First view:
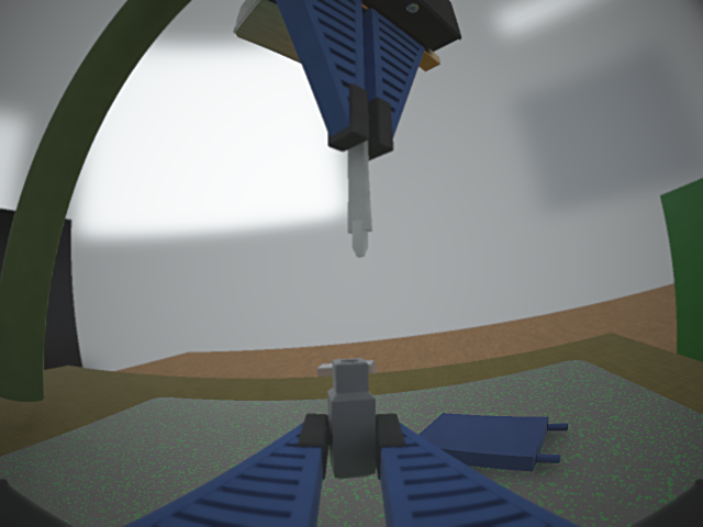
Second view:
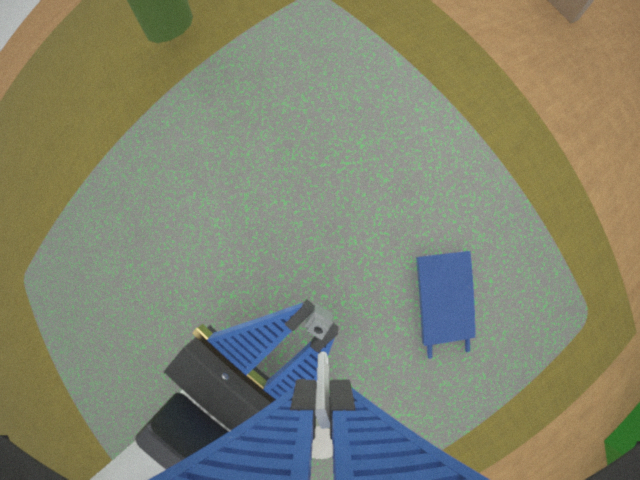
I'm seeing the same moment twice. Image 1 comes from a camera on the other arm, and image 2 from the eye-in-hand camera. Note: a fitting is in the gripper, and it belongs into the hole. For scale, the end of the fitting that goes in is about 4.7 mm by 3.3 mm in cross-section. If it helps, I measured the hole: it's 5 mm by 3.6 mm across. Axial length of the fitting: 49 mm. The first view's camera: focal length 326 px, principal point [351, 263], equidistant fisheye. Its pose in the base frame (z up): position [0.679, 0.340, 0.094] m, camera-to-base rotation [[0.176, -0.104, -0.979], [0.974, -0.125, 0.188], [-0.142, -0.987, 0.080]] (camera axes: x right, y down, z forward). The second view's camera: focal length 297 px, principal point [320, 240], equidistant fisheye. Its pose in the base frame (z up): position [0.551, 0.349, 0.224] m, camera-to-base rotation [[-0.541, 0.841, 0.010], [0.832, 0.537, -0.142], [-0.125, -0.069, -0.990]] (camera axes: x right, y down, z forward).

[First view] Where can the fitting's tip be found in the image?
[360, 256]

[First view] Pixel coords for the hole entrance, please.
[349, 360]

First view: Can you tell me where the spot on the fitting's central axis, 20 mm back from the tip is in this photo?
[358, 188]

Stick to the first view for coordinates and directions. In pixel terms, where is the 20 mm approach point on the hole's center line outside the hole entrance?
[348, 288]

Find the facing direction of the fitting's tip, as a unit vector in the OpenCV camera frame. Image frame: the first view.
[0.02, 0.99, -0.11]

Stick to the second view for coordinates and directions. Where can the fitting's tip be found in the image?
[323, 354]

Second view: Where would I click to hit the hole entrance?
[318, 330]

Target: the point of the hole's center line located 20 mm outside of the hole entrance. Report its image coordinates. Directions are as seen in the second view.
[317, 343]

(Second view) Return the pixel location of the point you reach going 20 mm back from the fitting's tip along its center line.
[323, 374]

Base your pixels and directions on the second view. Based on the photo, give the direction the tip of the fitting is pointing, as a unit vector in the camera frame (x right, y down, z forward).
[0.01, 0.01, 1.00]

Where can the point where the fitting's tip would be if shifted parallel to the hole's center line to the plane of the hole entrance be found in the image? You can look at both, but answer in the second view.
[323, 334]

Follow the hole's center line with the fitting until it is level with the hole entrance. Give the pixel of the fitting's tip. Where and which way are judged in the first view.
[362, 360]

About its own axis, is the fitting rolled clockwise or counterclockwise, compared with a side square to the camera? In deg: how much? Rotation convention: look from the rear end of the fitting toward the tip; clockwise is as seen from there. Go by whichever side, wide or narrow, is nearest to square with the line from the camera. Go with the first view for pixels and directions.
Unclear from this view: somewhere between 46° clockwise and 15° clockwise. I'd look again from closer, or from another side.

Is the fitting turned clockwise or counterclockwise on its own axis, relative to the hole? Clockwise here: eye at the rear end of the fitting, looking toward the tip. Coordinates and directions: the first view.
Clockwise

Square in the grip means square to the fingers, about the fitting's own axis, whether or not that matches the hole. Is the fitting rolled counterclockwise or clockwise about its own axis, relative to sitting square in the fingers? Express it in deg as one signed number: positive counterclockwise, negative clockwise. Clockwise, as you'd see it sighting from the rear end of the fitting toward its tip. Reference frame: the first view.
17

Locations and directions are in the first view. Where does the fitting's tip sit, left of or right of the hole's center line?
Right

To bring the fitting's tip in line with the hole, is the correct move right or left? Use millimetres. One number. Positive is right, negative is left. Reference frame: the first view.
-3.6

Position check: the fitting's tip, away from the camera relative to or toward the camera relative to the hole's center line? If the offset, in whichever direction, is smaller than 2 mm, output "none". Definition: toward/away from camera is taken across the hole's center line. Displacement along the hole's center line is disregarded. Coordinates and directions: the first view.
none
